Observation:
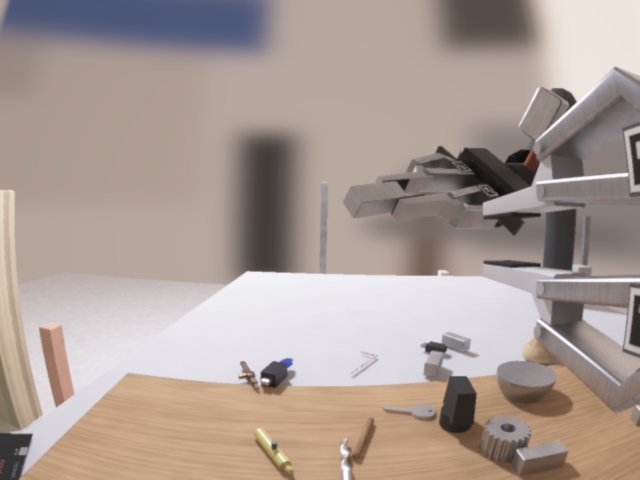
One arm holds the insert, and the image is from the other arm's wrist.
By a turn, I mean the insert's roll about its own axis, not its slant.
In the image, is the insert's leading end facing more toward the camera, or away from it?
Toward
